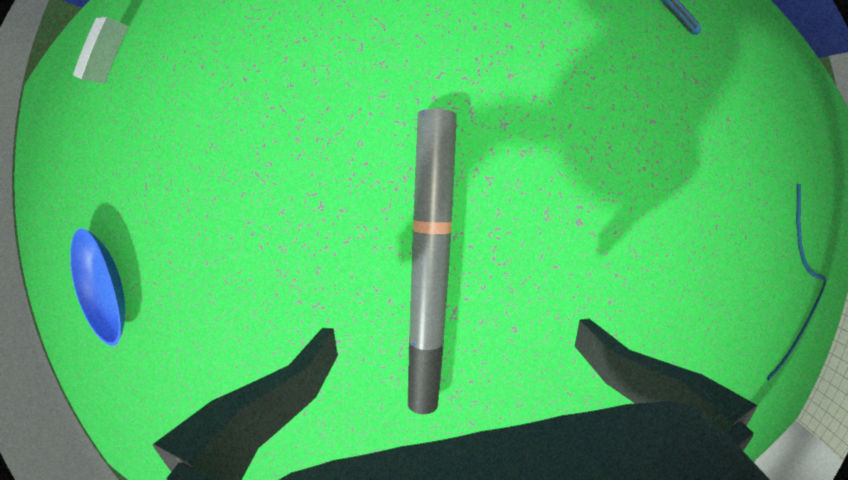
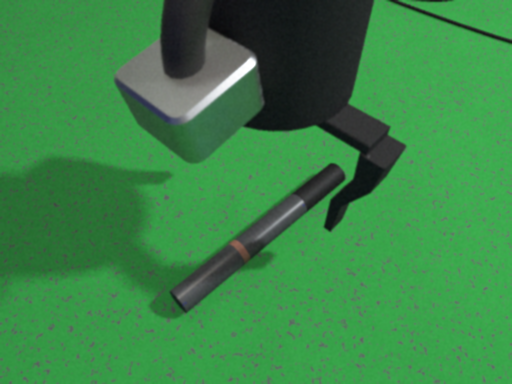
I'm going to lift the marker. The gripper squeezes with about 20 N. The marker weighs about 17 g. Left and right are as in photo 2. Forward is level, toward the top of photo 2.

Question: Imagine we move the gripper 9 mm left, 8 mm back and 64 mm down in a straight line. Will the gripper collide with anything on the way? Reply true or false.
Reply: true
